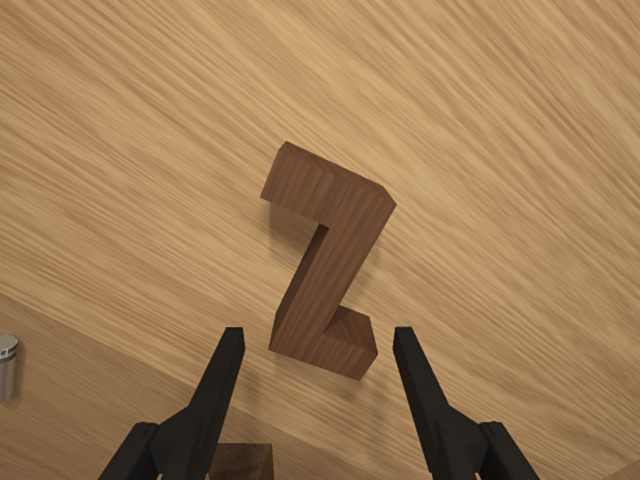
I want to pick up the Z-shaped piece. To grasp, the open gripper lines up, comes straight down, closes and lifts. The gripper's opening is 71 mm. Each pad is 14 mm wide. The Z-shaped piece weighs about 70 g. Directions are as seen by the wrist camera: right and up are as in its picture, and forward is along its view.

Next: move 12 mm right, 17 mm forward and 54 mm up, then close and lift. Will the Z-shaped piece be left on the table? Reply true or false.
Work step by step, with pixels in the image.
Open fingertips: (274, 226) and (409, 226)
Their height above the table: 7 mm
Way in: clear.
The fingers overlap it by 25 mm from their tips.
Width at the pads: 29 mm
Once gripped, the pads press on it about 5° from head-on.
Weight: about 70 g
Center of mass: (325, 268), 22 mm horizontally from the middle of where it's gripped
The pads can hold that.
Answer: false

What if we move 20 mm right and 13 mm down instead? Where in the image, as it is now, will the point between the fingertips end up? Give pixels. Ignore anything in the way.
(360, 366)
